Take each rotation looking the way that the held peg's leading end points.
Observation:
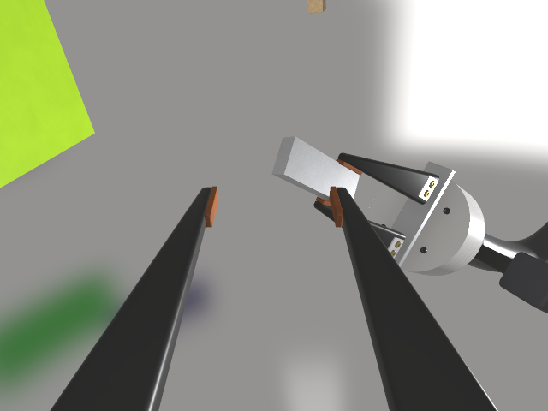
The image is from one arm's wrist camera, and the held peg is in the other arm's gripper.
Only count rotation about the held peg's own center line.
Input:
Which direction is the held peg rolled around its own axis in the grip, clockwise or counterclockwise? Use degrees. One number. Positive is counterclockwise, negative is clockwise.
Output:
-18
